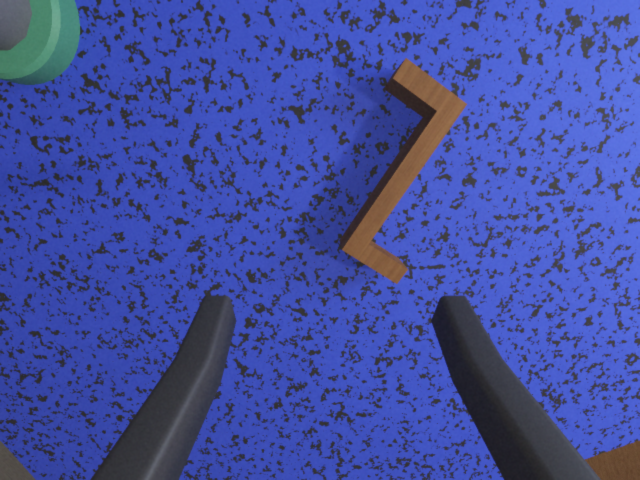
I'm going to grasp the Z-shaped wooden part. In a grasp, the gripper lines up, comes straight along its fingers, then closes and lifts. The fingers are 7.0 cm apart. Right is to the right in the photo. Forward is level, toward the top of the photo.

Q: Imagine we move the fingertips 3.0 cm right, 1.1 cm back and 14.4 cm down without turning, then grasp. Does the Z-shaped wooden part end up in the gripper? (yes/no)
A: yes

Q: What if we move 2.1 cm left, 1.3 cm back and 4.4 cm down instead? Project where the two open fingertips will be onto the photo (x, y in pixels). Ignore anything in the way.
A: (216, 292) and (357, 292)

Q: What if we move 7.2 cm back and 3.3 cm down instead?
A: (260, 409) and (398, 409)
